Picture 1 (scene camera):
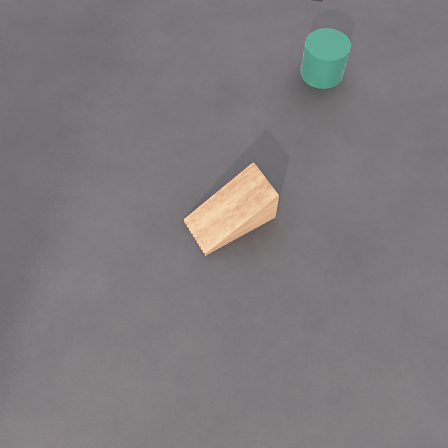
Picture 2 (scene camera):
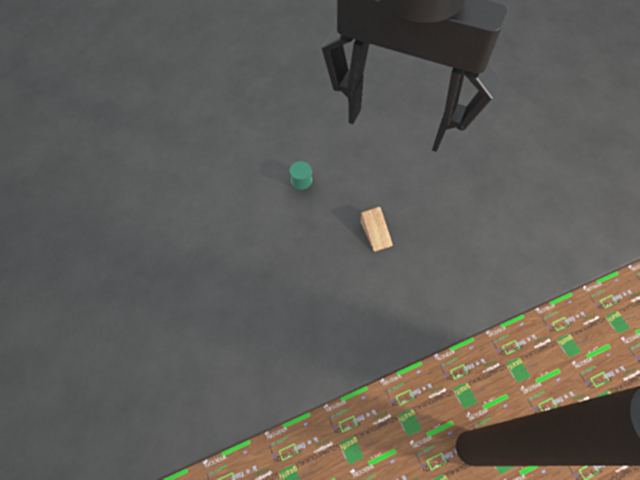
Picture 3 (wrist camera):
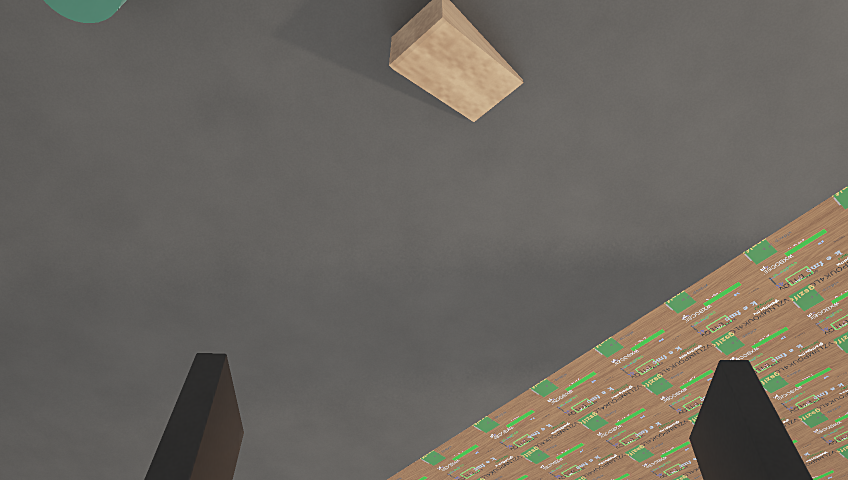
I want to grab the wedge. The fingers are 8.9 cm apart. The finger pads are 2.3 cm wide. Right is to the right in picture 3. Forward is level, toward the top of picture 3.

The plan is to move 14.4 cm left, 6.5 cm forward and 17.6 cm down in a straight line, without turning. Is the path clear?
Yes.
